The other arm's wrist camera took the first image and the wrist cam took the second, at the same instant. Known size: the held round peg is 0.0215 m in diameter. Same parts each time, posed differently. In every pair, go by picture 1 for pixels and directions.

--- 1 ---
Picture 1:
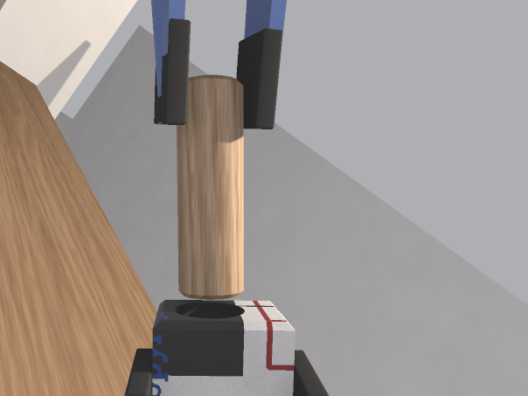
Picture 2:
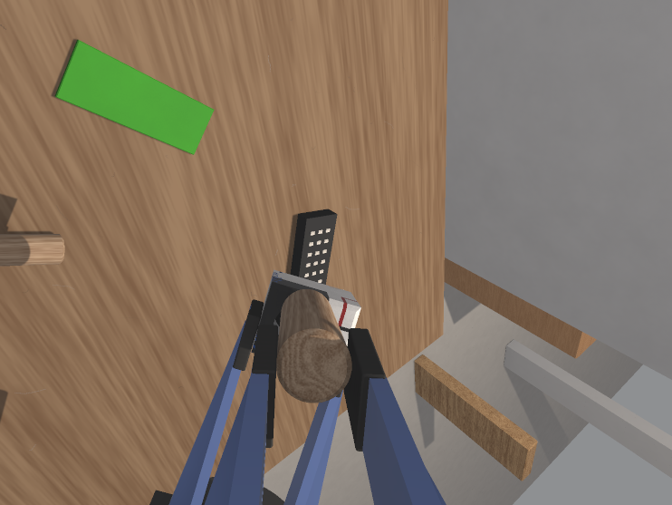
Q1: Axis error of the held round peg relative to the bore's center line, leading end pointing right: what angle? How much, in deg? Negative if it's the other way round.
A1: +1
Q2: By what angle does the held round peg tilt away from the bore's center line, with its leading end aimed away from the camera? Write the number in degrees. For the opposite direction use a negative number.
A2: -1
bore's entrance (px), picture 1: (209, 309)

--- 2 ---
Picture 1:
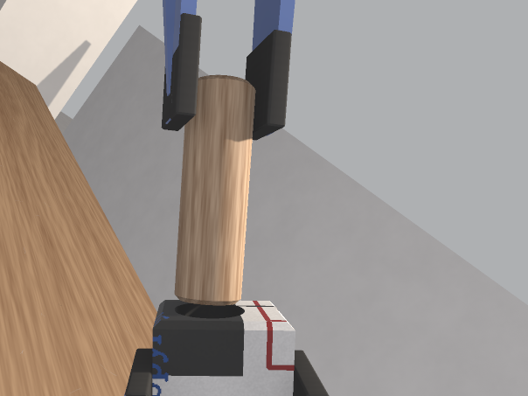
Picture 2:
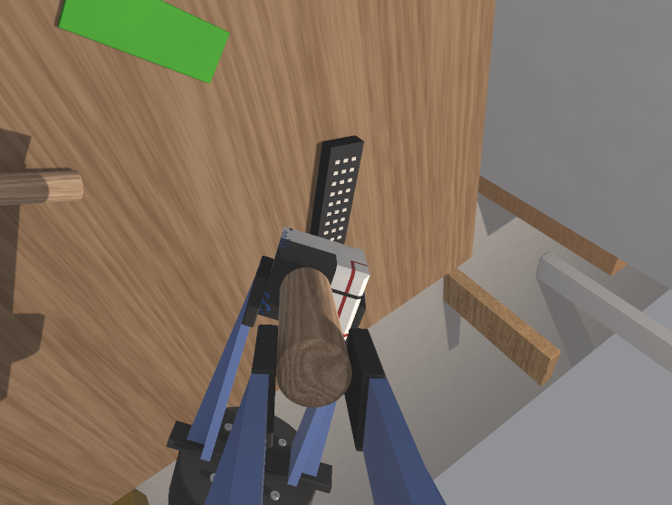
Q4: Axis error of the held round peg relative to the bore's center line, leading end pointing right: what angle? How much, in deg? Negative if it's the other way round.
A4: -3
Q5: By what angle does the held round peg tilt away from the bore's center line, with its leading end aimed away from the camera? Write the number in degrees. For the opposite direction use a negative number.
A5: -4
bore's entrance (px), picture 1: (209, 309)

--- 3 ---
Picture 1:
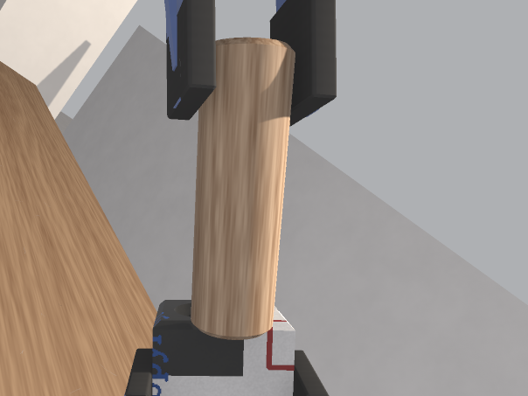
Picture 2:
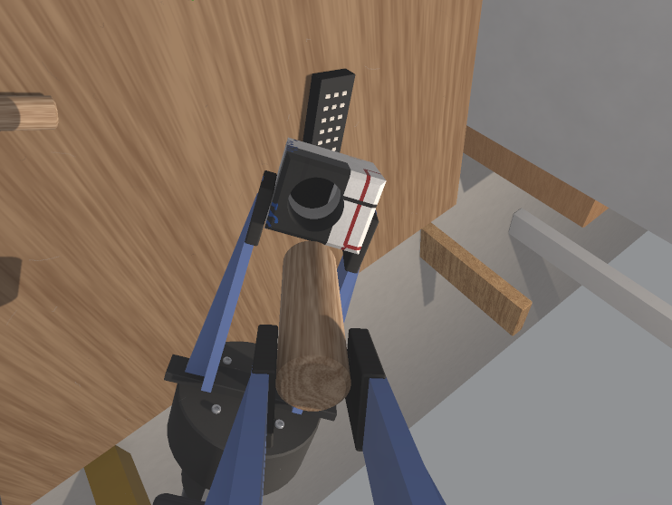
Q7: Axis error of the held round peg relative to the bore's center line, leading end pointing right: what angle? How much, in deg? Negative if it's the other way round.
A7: -2
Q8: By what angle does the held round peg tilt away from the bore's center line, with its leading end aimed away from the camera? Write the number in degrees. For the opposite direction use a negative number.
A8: +7
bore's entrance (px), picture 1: (209, 309)

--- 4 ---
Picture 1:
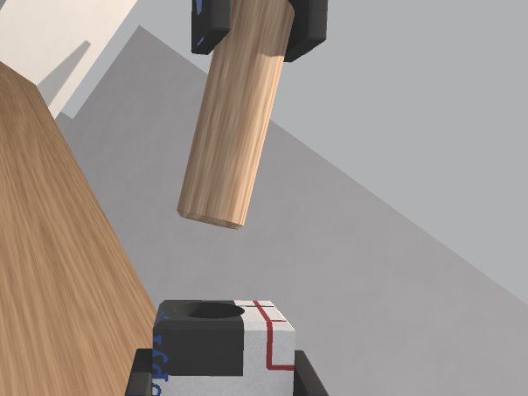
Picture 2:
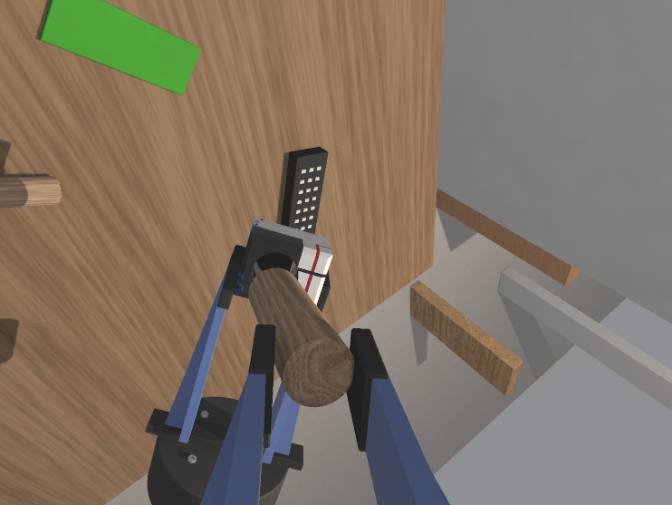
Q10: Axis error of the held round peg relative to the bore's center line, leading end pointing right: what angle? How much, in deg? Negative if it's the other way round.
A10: -12
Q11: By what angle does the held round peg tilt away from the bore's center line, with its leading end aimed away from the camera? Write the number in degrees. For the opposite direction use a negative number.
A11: -4
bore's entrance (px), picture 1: (209, 309)

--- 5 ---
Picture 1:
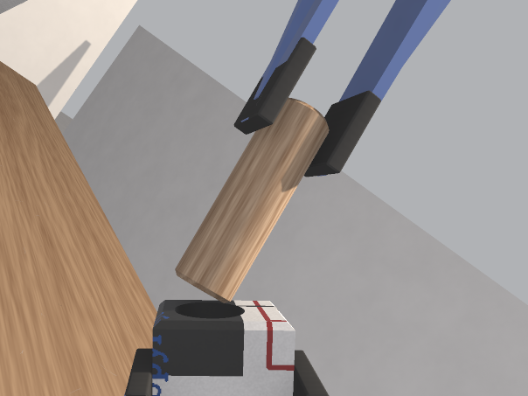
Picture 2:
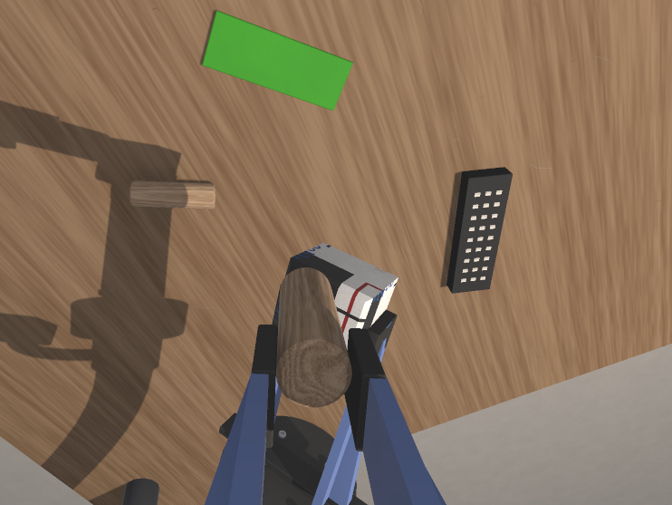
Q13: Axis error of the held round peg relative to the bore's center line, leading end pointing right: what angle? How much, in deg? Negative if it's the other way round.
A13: -29
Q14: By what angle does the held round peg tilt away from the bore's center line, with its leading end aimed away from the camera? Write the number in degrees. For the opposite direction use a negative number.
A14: -10
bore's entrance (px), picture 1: (209, 309)

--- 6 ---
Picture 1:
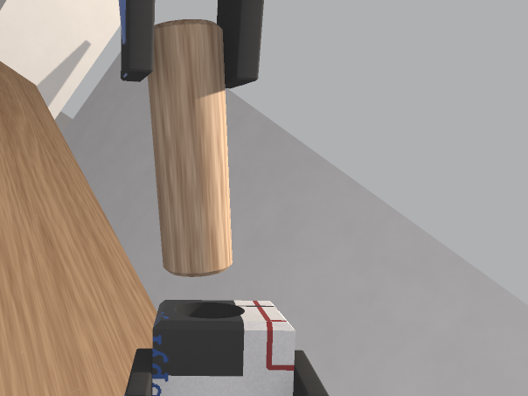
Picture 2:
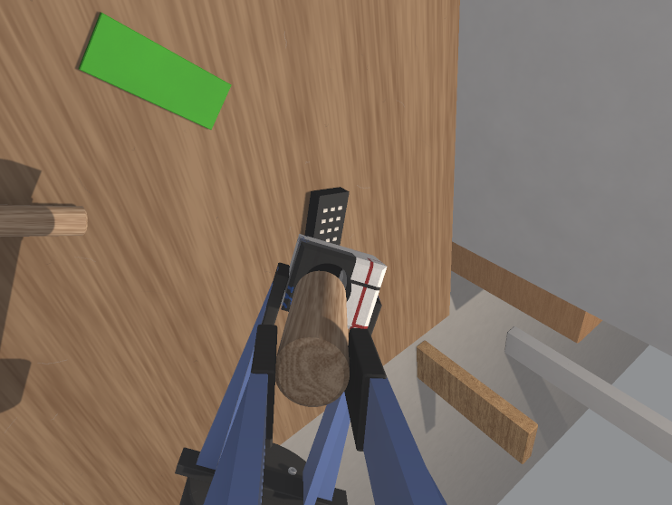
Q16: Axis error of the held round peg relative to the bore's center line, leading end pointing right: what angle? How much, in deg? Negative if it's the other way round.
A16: +4
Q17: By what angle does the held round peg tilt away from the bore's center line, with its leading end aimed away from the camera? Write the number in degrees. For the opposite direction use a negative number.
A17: +8
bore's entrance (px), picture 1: (209, 309)
